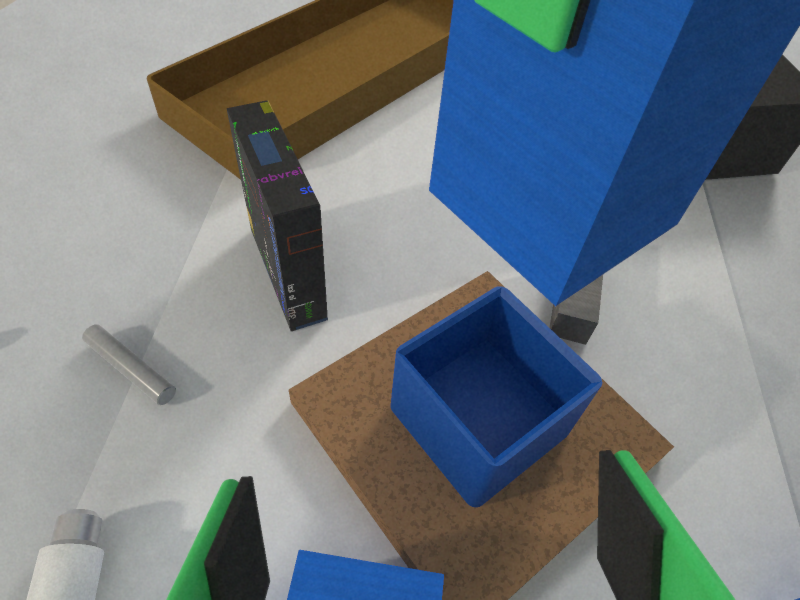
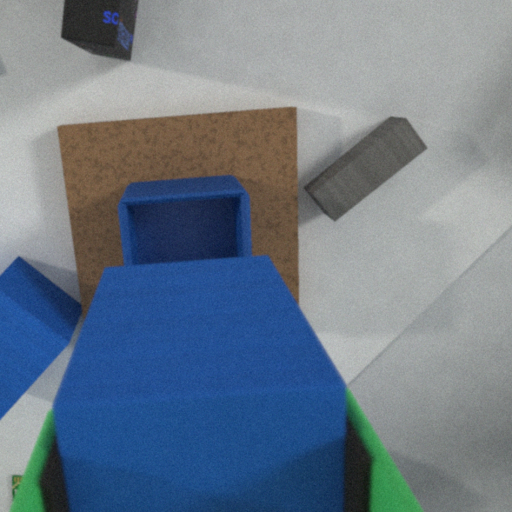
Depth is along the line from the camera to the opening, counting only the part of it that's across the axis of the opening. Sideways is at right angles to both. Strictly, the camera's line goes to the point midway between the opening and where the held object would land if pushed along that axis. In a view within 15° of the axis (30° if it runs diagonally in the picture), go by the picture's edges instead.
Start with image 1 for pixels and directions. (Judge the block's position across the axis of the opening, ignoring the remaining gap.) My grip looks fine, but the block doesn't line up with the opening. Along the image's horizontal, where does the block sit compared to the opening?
To the left of it.
